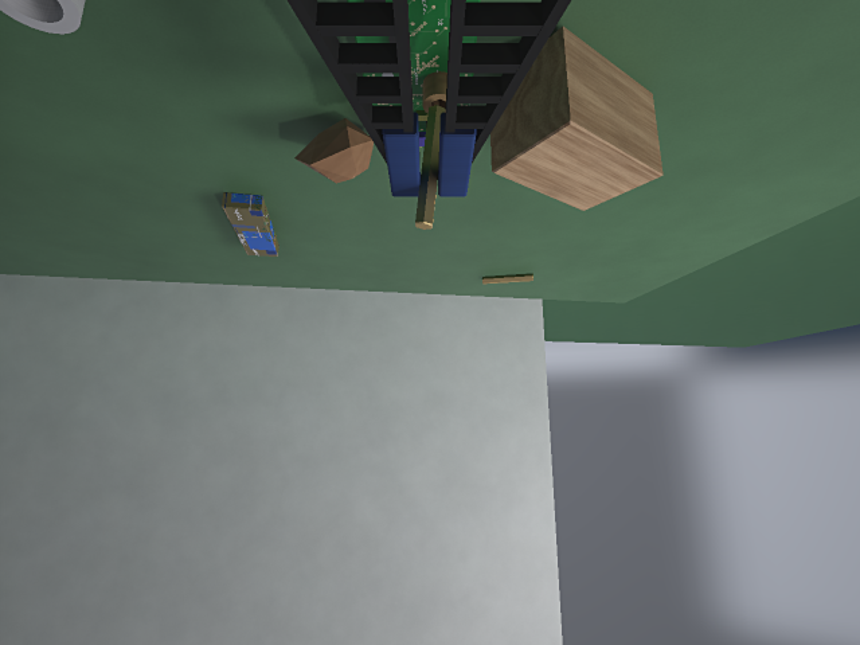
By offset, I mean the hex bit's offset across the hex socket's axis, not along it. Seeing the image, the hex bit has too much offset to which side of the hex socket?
The left
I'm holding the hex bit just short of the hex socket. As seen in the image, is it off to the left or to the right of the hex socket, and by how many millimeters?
To the left, 0.9 mm
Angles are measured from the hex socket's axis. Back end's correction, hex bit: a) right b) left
a
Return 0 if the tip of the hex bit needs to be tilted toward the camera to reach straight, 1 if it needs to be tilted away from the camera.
1
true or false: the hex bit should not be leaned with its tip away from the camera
false
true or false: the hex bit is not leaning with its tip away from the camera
true
